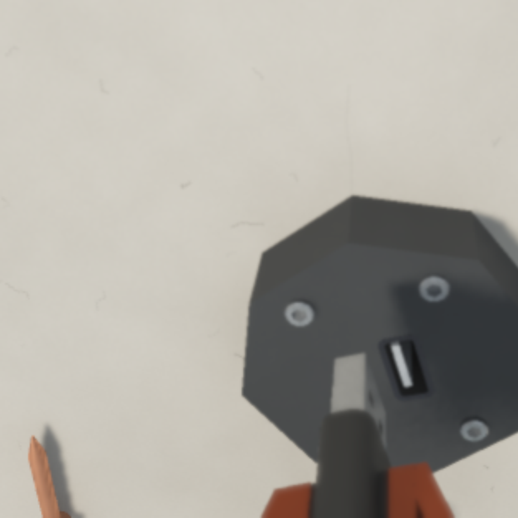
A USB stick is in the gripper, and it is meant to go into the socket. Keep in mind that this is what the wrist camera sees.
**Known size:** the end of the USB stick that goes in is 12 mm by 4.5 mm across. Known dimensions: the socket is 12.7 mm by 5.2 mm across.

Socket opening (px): [406, 368]
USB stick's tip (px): [360, 386]
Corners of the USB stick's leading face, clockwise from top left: [334, 357], [365, 351], [386, 414], [356, 420]
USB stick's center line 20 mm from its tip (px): [357, 503]
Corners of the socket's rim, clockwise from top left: [383, 344], [412, 338], [429, 392], [401, 397]
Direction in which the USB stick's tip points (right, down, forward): [0.03, -0.42, 0.91]
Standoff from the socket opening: 20.0 mm
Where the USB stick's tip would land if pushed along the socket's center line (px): [365, 297]
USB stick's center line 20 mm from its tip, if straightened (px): [354, 507]
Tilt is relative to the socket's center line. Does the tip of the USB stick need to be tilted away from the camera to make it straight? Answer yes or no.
no
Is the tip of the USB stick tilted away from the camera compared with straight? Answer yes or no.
yes
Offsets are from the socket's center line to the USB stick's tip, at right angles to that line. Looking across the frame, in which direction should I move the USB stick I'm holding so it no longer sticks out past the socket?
To the right.
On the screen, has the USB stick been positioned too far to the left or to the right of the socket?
It has been positioned too far to the left.
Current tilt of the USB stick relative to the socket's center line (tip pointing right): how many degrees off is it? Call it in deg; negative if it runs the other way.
-1
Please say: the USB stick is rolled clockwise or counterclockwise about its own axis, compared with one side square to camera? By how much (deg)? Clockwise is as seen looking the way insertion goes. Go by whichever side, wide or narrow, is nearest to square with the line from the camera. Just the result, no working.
Counterclockwise, 16 degrees
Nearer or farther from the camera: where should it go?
farther
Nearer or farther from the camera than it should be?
nearer
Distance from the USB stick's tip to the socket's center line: 17.0 mm
